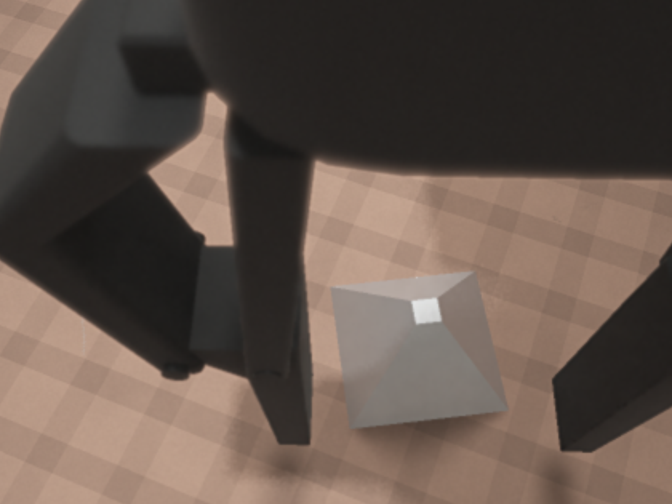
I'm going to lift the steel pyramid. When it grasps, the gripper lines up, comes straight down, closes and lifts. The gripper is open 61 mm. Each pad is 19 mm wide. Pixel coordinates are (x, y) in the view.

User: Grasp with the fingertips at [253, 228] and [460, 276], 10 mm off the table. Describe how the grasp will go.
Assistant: A finger hits the steel pyramid on the way in.
